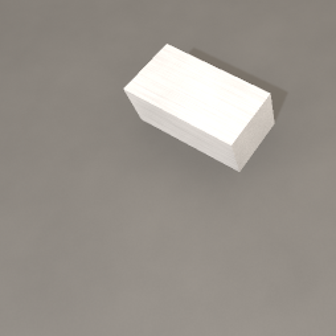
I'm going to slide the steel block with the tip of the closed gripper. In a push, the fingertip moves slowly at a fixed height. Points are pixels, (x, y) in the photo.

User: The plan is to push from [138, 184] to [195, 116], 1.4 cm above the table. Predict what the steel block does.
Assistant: It slides along with almost no turn.
